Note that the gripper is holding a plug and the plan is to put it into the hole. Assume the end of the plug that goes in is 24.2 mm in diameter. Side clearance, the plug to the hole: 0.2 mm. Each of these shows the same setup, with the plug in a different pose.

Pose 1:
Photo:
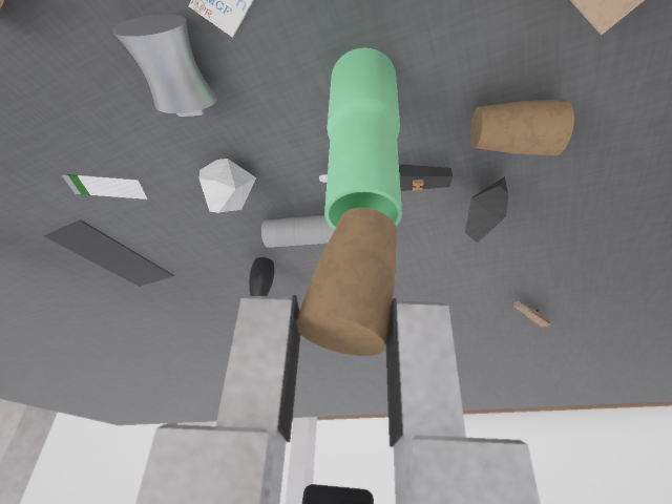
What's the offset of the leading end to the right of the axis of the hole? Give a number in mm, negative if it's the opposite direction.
1.7
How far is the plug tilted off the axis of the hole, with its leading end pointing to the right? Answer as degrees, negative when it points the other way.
12
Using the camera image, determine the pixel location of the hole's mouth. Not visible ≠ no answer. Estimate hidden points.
[363, 215]
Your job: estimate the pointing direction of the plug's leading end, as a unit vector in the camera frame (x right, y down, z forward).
[0.25, -0.81, 0.54]

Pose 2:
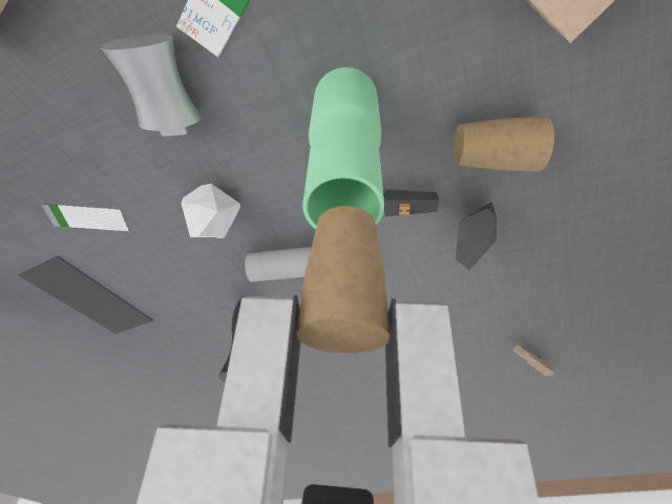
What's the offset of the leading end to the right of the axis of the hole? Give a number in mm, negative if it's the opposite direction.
1.2
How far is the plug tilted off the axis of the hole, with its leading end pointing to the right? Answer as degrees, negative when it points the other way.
1
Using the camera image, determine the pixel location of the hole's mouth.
[343, 208]
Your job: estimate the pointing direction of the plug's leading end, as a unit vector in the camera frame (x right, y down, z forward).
[0.04, -0.83, 0.56]

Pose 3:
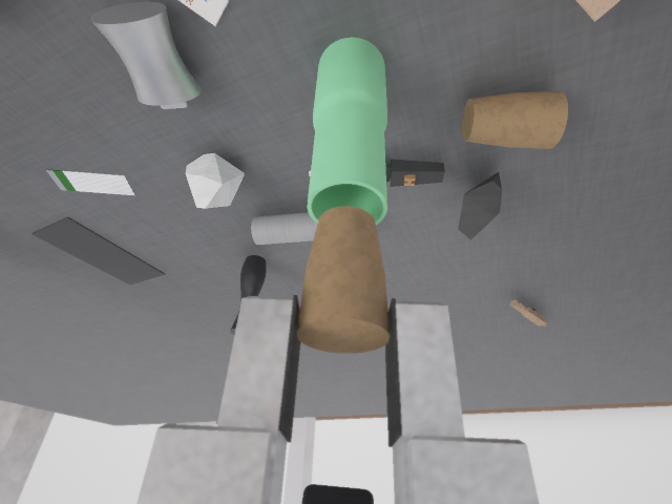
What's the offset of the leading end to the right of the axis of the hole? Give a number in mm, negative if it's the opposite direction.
0.0
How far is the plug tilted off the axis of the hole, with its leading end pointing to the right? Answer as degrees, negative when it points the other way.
0
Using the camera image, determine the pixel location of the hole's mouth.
[347, 208]
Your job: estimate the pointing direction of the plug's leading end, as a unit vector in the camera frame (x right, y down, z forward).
[0.04, -0.83, 0.56]

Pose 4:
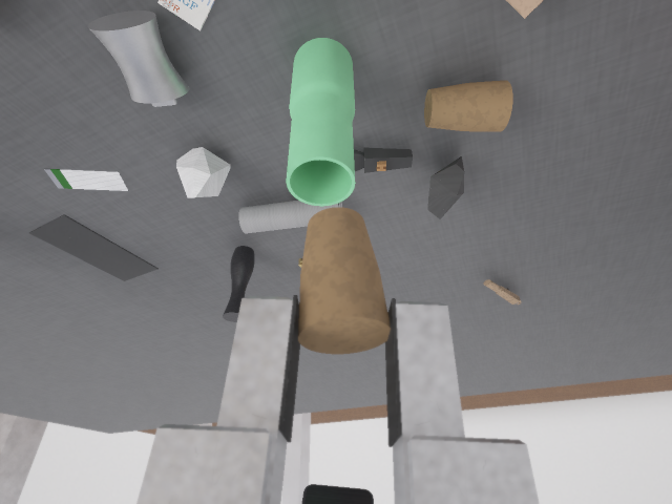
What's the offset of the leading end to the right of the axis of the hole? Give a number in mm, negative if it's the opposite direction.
5.7
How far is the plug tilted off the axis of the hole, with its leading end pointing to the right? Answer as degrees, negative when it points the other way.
-3
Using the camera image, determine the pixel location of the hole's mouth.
[320, 183]
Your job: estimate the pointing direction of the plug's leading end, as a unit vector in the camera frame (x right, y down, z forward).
[-0.06, -0.82, 0.57]

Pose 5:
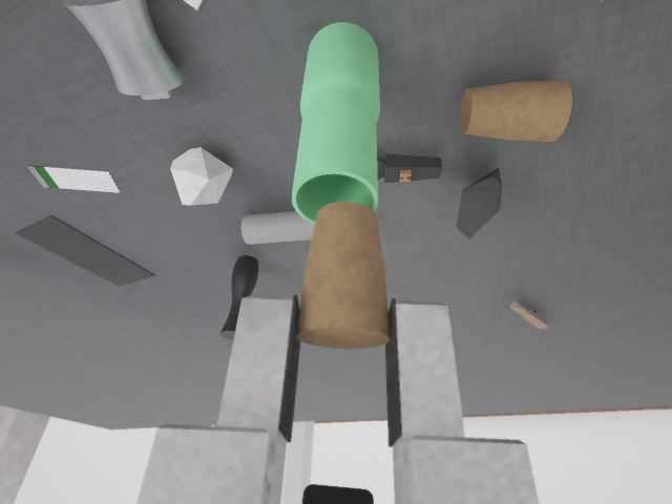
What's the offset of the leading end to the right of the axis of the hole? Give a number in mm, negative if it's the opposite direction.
4.0
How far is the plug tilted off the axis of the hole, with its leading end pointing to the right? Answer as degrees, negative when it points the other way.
0
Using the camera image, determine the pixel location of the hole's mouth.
[334, 202]
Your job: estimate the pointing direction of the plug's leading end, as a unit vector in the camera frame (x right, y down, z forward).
[0.04, -0.90, 0.43]

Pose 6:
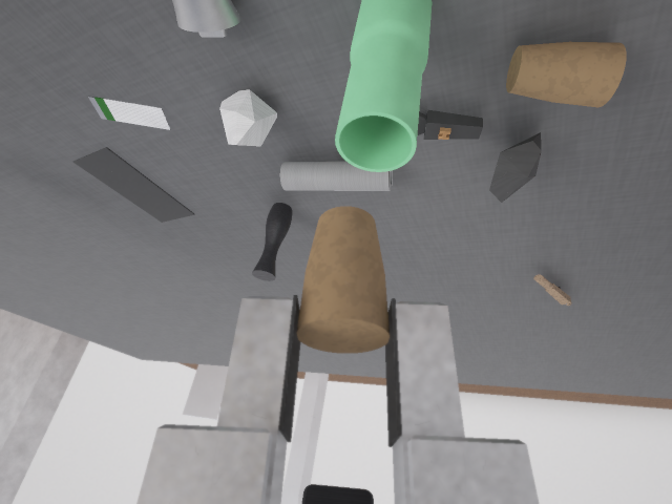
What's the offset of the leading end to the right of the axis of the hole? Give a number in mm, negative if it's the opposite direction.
-5.0
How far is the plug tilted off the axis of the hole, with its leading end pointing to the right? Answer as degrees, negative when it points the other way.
-7
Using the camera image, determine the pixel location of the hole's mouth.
[375, 144]
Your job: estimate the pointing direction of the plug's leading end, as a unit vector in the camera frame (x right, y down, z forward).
[0.04, -0.83, 0.56]
